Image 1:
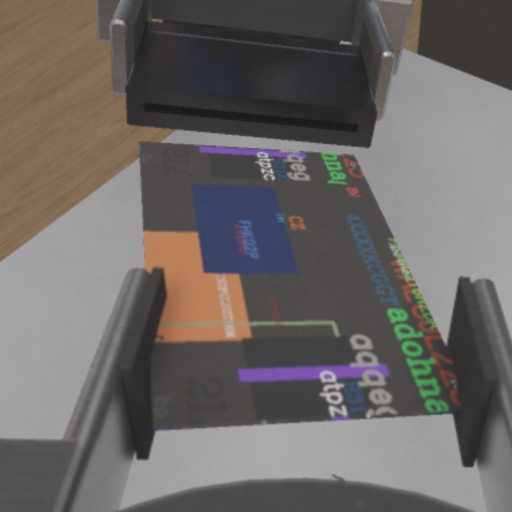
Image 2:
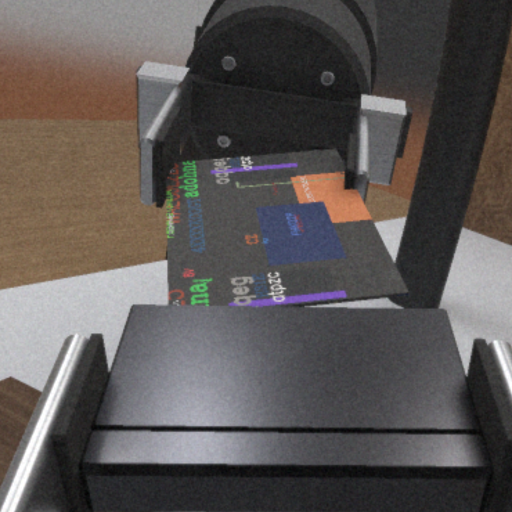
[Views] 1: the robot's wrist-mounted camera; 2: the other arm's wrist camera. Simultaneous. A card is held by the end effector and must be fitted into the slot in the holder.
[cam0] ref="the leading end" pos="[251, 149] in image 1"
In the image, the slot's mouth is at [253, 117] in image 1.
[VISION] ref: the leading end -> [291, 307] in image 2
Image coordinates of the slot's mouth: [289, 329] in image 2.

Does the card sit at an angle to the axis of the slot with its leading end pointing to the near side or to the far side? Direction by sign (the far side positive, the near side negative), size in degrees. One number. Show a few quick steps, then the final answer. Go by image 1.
Leading end at [251, 149]
50 mm back along its center line: [286, 277]
If it were straight, that would be at [248, 277]
The difference has a component of 1.5 px to the far side
At about 3.91 px/mm, that's 1.5 / 3.91 = 0.4 mm
Its back end leans asin(0.4 / 50) = 0° that way
=> 0

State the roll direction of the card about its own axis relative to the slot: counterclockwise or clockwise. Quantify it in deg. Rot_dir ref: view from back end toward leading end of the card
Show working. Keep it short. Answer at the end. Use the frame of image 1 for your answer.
Across its leading end, its midline runs from [144, 142] to [348, 155]
Matched to the slot, that would run from [144, 147] to [349, 151]
So it's rolled about 3° clockwise
=> 3° clockwise

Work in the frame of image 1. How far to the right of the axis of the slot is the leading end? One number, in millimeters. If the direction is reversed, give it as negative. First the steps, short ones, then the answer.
Leading end at [251, 149], slot at [253, 117]
Gap along the axis ≈ 11.9 mm
Pushed straight in, it lands at [251, 126]
Its miss has a component of 1.8 px left
Scale that way ≈ 3.86 px/mm
Offset = 1.8 / 3.86 = 0.5 mm
=> -0.5

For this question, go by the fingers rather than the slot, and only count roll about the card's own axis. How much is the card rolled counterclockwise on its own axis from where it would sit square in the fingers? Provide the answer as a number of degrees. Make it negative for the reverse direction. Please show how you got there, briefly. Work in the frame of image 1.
Across its leading end, its midline runs from [144, 142] to [348, 155]
Square in the fingers, that would run from [145, 157] to [350, 141]
So it's rolled about 9° clockwise
=> -9

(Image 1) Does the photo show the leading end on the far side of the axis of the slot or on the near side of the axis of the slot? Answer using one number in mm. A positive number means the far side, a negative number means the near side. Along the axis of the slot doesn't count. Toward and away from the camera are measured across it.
2.5

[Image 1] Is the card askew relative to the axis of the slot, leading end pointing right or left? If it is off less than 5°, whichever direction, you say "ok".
left

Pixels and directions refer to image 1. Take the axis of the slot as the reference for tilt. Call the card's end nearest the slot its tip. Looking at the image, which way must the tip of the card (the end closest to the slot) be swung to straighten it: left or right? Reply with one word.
right
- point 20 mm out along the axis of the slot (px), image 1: [253, 157]
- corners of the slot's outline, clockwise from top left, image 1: [143, 102], [358, 124], [357, 132], [143, 111]
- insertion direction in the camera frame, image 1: [-0.08, -0.64, 0.76]
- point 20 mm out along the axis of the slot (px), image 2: [290, 278]
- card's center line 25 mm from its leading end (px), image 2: [276, 251]
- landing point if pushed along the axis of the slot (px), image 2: [290, 338]
